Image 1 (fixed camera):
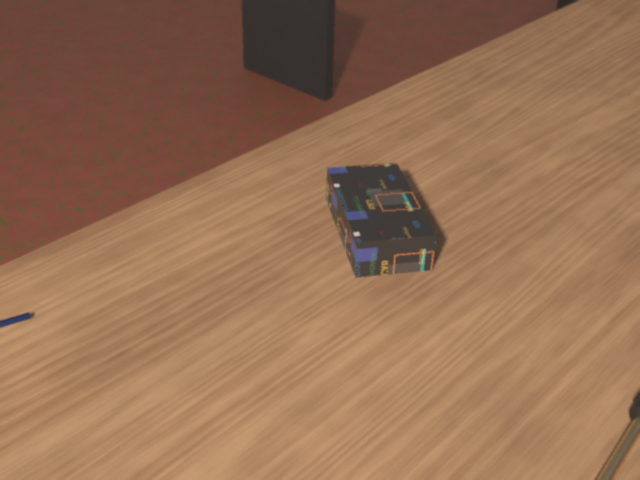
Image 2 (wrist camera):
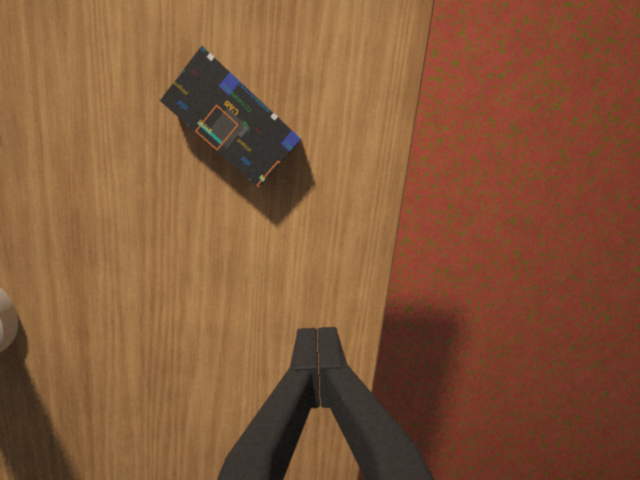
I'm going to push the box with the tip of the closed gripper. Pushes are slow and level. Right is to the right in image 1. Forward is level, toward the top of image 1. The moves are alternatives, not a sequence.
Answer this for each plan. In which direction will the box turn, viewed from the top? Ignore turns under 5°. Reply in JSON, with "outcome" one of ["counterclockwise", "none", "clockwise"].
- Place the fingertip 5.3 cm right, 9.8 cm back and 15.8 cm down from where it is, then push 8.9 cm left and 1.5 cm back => {"outcome": "counterclockwise"}
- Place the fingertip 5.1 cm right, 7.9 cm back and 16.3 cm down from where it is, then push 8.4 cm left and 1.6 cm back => {"outcome": "counterclockwise"}
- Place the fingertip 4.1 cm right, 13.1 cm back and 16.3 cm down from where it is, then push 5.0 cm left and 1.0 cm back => {"outcome": "clockwise"}
